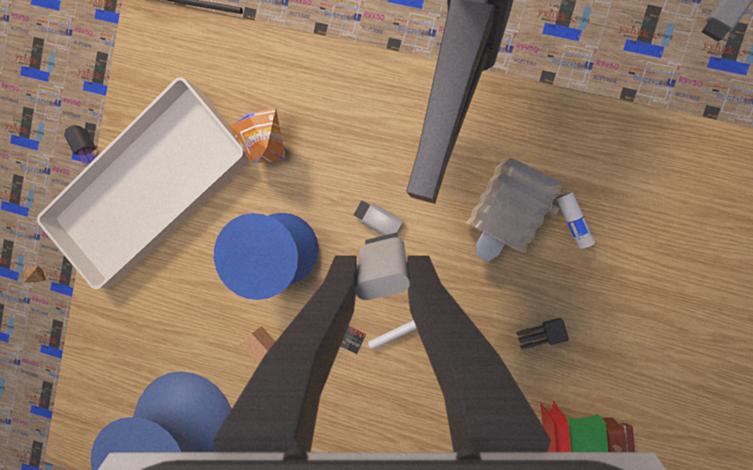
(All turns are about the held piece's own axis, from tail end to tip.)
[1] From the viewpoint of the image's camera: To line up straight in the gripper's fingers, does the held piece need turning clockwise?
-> yes
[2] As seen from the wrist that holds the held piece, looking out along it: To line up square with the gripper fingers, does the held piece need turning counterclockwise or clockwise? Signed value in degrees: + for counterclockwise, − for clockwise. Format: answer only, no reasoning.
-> -15
